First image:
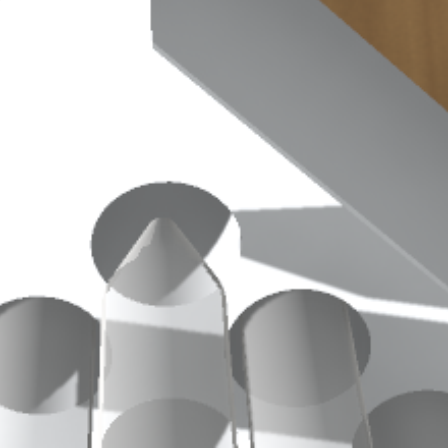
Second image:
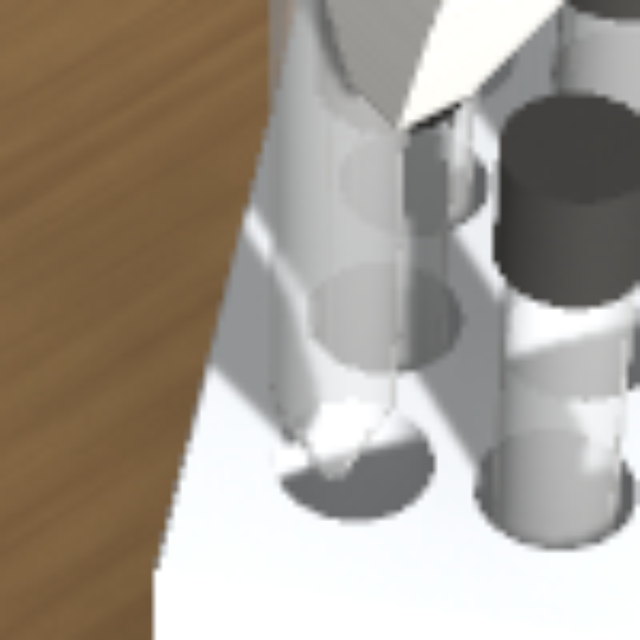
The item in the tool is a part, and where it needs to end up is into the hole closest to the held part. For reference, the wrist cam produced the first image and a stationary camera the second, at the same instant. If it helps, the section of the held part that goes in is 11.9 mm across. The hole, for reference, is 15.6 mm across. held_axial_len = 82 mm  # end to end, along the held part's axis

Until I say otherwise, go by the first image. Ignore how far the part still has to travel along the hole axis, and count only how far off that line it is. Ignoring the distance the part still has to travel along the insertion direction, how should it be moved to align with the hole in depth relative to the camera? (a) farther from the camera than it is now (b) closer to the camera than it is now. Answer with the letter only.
a
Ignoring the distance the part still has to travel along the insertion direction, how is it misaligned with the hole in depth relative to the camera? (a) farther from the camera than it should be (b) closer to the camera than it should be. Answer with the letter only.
b
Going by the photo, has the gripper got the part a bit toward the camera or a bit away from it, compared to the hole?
A bit toward the camera, 2.8 mm.
